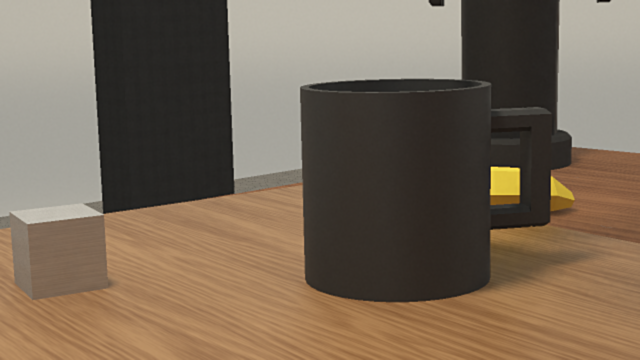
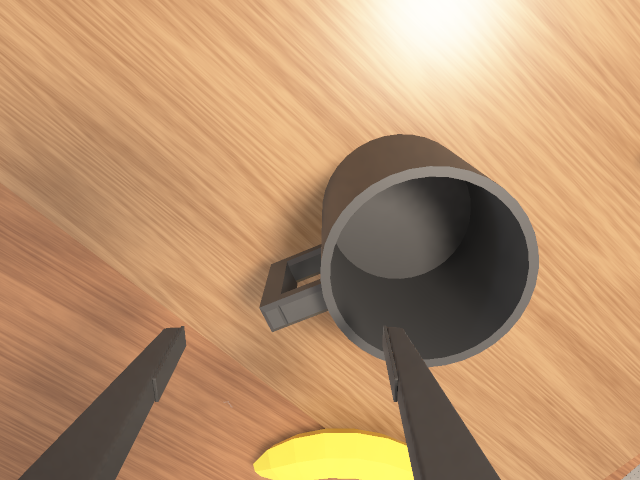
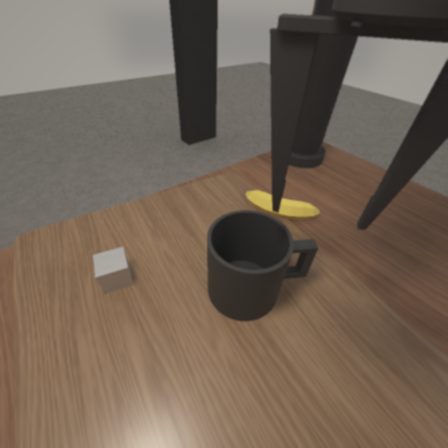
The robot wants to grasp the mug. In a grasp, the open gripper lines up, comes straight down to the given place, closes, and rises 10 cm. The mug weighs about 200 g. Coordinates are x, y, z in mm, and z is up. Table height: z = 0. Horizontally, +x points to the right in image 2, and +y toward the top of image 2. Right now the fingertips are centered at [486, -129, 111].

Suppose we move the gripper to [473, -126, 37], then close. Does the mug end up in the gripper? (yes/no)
yes

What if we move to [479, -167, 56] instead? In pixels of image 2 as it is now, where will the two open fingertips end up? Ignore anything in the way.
[209, 347] and [348, 347]
